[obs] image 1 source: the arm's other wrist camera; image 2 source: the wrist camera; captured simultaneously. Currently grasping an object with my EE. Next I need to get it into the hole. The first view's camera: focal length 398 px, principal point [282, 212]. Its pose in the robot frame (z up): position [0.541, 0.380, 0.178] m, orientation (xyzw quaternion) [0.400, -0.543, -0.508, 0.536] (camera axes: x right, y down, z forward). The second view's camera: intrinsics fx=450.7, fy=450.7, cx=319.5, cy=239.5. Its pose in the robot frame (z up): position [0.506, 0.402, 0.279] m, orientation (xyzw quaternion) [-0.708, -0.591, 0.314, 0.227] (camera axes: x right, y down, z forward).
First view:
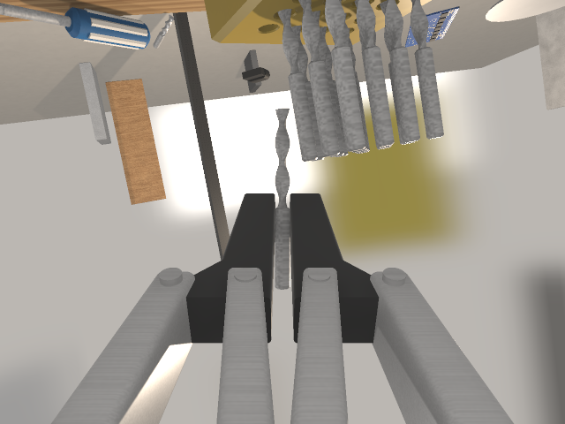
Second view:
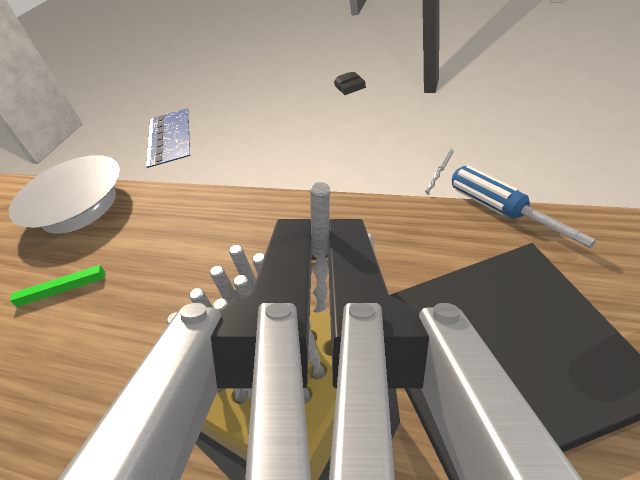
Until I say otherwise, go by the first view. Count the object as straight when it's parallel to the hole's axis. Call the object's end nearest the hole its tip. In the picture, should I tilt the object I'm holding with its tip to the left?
Yes
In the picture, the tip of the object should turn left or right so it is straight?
left
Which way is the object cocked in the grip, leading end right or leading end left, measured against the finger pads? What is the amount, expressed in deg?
0 degrees
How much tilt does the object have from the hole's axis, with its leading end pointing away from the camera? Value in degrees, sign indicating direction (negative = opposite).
+6
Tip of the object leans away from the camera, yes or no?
Yes
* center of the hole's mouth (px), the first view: [268, 28]
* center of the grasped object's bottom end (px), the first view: [282, 109]
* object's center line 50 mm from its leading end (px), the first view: [282, 270]
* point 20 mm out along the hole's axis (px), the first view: [279, 94]
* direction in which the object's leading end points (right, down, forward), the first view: [0.00, -1.00, 0.00]
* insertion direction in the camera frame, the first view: [-0.18, -0.98, -0.09]
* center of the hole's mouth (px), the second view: [331, 347]
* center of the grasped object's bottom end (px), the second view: [320, 309]
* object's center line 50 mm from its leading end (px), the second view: [320, 204]
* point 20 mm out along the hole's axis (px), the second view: [322, 316]
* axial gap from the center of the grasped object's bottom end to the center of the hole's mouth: 24.5 mm
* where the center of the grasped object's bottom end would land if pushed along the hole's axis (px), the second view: [331, 347]
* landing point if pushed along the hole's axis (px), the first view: [268, 28]
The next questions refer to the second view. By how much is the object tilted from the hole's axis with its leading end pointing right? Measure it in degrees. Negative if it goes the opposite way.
-9
